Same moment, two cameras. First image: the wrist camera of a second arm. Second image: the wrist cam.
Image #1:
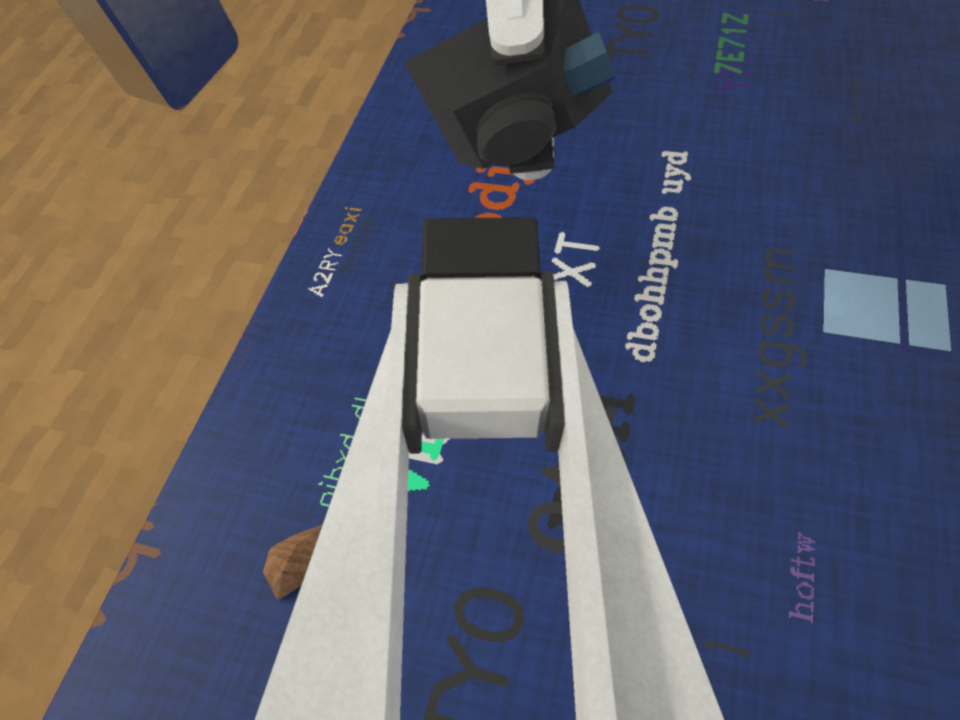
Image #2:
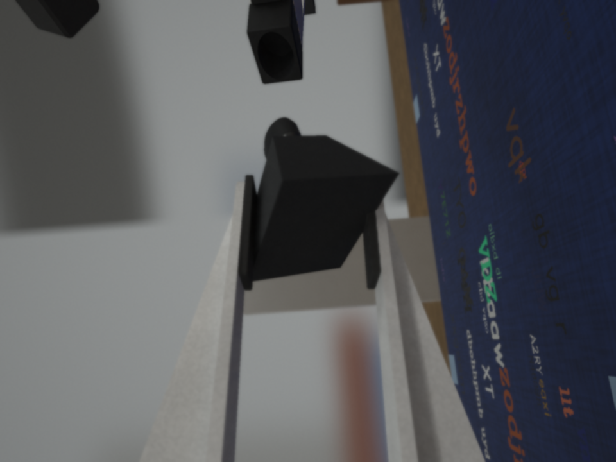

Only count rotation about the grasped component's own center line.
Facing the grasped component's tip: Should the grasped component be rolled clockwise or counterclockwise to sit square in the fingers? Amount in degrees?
16.8 deg clockwise
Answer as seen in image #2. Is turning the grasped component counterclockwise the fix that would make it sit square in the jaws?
yes
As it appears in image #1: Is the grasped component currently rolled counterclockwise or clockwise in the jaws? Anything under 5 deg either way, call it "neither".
counterclockwise
